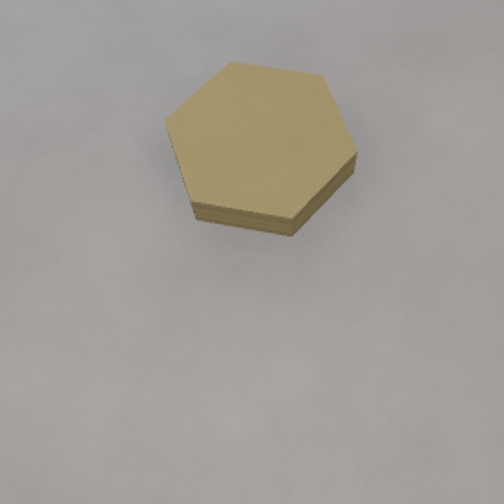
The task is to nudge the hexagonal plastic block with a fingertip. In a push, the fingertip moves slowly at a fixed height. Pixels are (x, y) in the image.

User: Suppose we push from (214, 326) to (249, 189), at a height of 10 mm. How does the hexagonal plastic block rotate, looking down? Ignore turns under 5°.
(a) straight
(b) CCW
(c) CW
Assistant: a
